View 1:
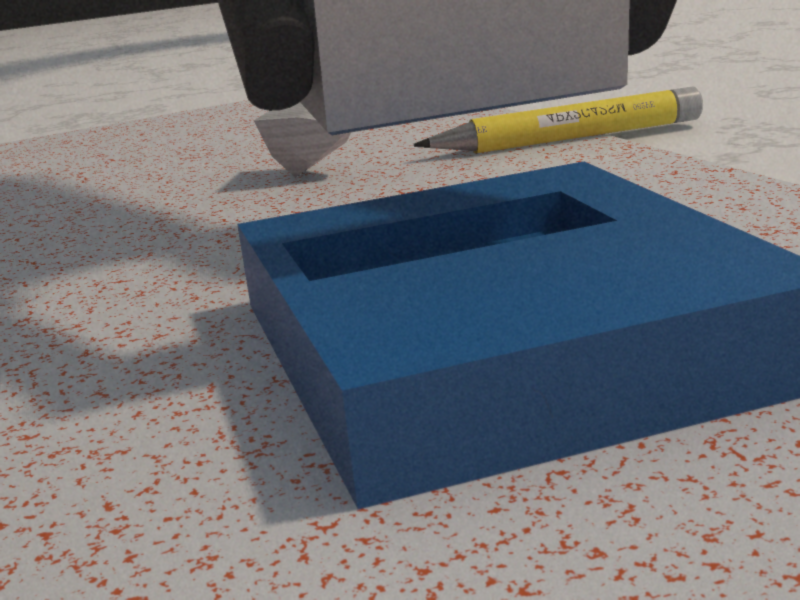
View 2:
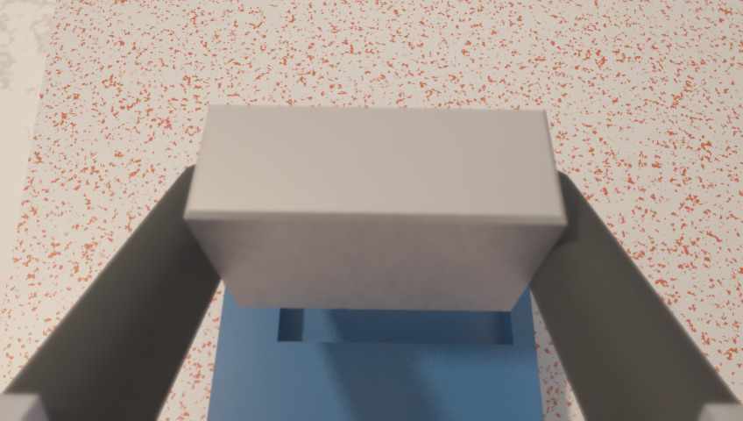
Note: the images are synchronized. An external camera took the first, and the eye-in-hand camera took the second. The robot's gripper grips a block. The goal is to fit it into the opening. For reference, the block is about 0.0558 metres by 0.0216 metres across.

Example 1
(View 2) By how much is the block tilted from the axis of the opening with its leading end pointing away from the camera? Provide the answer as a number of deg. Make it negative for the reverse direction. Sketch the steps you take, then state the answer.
If it were straight, the block would be seen about 19° from end-on
It's seen about 25° from end-on
Its tail end leans 25 - 19 = 6° further from the camera, so its leading end points nearer to the camera
Answer: -6
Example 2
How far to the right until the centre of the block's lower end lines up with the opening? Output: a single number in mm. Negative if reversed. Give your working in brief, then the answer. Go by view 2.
Leading end at (375, 263), opening at (395, 294)
Gap along the axis ≈ 24.8 mm
Pushed straight in, it lands at (375, 294)
Its miss has a component of 20.1 px to the left
Scale that way ≈ 3.86 px/mm
Offset = 20.1 / 3.86 = 5.2 mm
Answer: 5.2
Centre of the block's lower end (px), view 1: (461, 98)
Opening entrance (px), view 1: (446, 232)
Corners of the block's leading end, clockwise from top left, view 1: (305, 106), (572, 65), (620, 89), (332, 135)
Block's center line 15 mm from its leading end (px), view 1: (457, 15)
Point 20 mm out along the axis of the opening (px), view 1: (436, 128)
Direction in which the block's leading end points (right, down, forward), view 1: [0.07, 0.90, 0.44]
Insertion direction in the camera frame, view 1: [0.10, 0.93, 0.35]
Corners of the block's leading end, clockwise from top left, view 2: (257, 221), (495, 224), (504, 308), (245, 304)
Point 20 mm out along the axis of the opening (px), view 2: (398, 270)
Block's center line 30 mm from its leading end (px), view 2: (376, 188)
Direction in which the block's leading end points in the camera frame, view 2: [-0.01, 0.50, 0.86]
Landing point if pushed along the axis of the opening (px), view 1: (471, 227)
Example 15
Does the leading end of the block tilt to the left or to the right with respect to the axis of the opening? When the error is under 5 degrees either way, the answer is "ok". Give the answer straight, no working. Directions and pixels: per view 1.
ok
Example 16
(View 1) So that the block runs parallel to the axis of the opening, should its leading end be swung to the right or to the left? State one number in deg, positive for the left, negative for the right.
-2
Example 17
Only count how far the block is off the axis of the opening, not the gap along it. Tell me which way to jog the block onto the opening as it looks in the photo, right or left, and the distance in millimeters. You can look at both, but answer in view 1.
Left, 5.0 millimeters
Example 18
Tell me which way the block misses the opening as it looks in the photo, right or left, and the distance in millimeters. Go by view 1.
Right, 5.0 millimeters
